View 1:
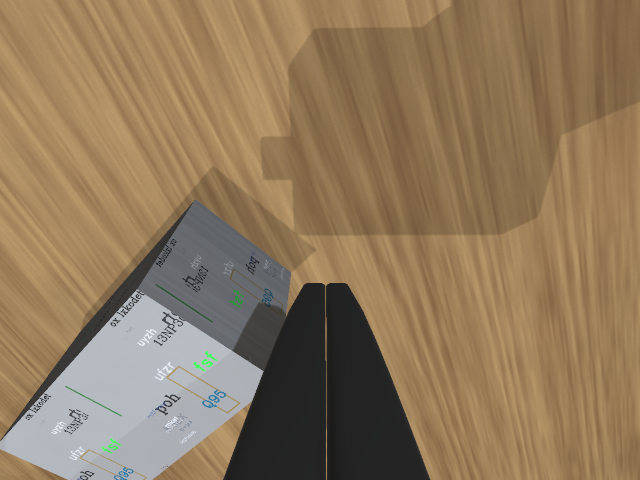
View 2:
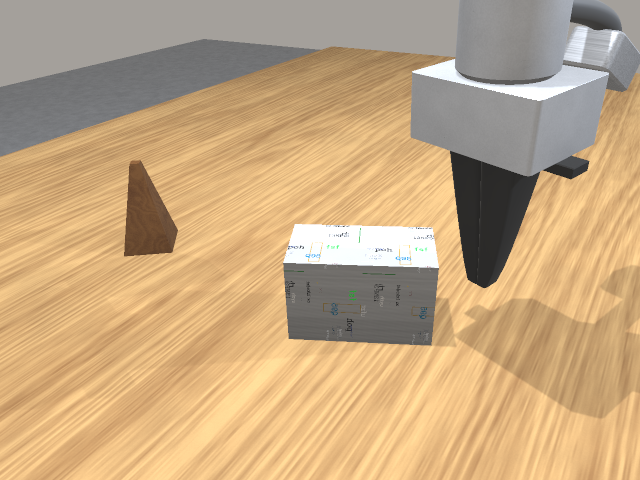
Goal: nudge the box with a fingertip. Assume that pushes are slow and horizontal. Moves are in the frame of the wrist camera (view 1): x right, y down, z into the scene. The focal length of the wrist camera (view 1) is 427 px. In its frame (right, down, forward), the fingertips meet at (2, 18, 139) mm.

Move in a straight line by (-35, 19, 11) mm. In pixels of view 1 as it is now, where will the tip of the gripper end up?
(224, 347)

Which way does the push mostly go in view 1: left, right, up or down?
left

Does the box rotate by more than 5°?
No.

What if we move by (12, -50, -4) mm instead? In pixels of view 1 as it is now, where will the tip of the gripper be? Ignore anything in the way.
(363, 138)

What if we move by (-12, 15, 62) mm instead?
(298, 310)
